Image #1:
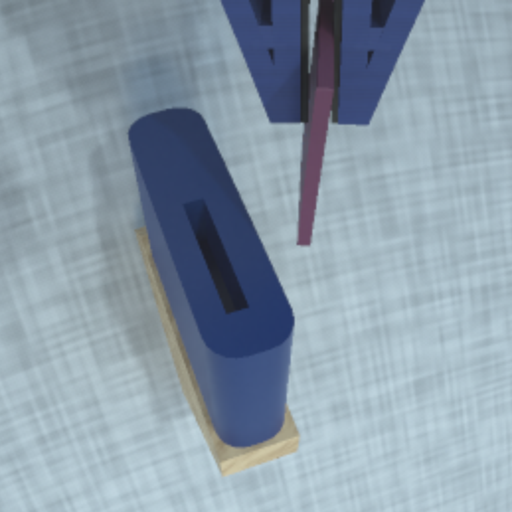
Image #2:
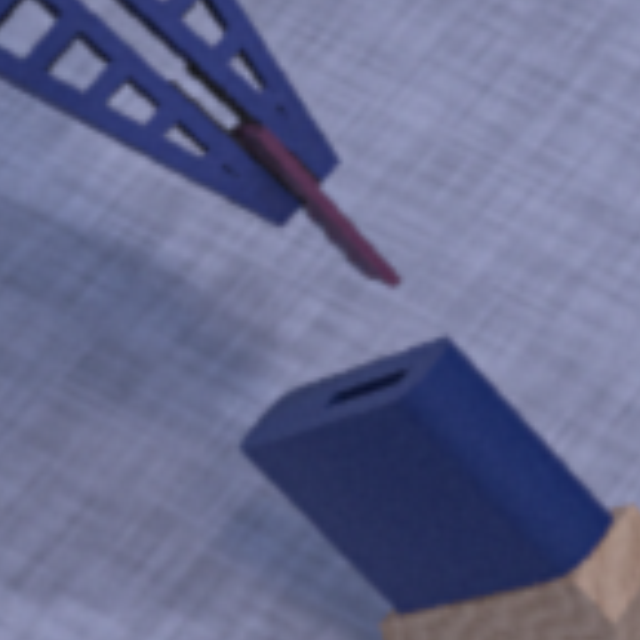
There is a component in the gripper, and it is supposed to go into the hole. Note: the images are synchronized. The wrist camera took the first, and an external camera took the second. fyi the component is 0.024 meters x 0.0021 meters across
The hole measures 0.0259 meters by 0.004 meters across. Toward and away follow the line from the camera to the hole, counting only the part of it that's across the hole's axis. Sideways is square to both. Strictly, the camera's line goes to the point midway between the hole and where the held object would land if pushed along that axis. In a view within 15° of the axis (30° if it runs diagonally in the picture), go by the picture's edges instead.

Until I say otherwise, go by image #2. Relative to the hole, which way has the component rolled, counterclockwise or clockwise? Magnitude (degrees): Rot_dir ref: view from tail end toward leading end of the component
Clockwise, 23°
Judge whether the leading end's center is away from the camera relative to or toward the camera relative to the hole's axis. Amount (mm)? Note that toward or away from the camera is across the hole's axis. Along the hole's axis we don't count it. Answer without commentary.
Away, 8.1 mm
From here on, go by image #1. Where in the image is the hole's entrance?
(214, 252)
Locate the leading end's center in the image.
(305, 191)
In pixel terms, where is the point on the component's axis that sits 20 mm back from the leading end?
(317, 101)
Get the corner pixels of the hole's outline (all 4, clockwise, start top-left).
(182, 204), (203, 198), (249, 307), (226, 314)
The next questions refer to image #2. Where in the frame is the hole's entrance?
(366, 388)
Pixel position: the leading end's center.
(381, 277)
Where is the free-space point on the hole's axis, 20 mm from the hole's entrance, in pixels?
(281, 298)
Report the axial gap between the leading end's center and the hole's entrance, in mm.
9.5 mm
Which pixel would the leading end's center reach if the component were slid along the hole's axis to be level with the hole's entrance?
(420, 320)
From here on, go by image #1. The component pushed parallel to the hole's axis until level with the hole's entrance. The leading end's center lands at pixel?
(302, 226)
